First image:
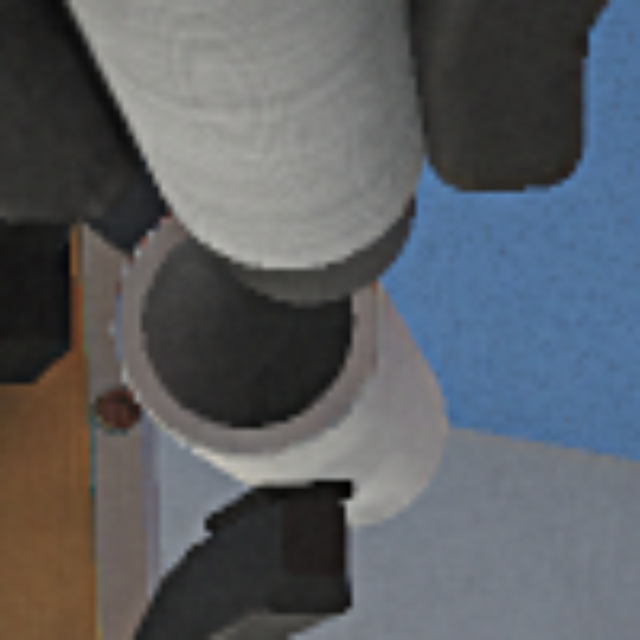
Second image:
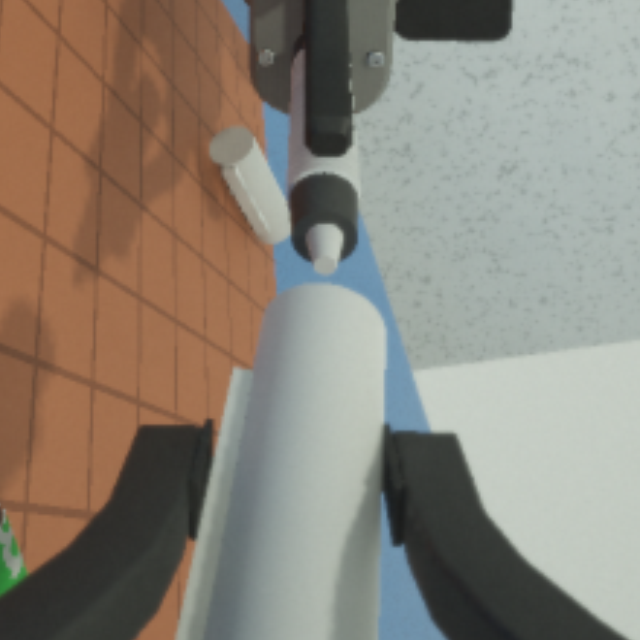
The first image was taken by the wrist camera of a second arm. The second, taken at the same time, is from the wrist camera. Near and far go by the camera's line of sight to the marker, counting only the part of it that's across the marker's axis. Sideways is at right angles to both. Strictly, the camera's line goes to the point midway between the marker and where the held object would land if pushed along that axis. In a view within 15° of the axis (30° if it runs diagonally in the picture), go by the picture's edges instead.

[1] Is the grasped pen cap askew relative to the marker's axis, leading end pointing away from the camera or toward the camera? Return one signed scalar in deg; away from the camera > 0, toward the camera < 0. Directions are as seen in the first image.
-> -4.3

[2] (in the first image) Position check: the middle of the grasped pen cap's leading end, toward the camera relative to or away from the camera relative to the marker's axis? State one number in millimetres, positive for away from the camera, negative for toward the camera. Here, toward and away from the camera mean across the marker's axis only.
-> 3

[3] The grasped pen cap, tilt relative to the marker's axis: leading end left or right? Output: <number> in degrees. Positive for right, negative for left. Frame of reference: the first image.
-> -3.6
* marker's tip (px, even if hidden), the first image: [320, 235]
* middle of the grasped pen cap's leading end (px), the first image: [247, 322]
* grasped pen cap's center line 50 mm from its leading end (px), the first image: [338, 418]
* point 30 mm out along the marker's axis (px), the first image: [360, 363]
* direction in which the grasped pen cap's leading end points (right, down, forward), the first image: [-0.03, -0.03, -1.00]
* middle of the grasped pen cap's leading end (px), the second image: [323, 329]
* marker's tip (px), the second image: [325, 265]
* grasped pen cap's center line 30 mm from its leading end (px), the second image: [300, 541]
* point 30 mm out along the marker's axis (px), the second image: [328, 419]
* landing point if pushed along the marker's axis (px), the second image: [321, 233]
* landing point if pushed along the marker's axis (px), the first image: [205, 230]
